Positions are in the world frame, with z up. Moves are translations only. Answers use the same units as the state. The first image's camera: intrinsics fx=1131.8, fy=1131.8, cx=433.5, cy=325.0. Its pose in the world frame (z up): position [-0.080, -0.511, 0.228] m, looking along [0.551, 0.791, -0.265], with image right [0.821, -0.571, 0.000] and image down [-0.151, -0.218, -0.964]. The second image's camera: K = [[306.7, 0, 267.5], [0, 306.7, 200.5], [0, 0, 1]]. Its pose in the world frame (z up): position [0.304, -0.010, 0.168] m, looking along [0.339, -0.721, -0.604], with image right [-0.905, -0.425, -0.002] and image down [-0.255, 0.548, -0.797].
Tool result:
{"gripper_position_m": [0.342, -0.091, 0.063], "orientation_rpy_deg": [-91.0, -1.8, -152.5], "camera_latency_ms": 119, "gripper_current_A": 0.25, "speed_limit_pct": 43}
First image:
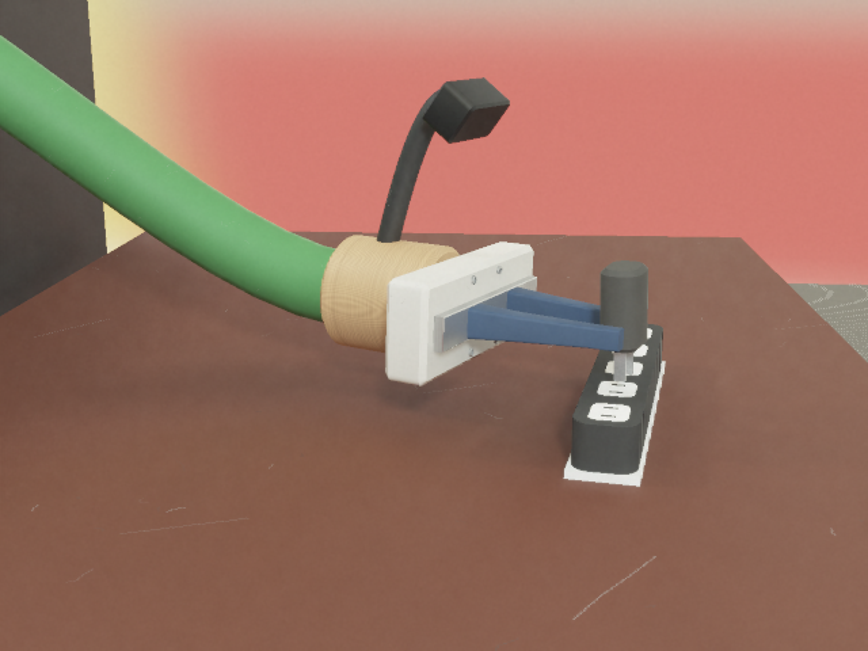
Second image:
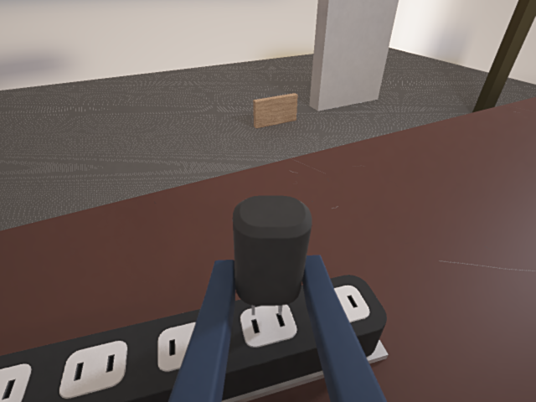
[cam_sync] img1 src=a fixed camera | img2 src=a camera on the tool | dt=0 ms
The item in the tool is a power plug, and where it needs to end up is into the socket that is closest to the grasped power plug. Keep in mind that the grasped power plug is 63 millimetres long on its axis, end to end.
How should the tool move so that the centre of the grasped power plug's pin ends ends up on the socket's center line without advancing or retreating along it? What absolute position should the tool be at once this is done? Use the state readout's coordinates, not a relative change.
[0.340, -0.089, 0.063]
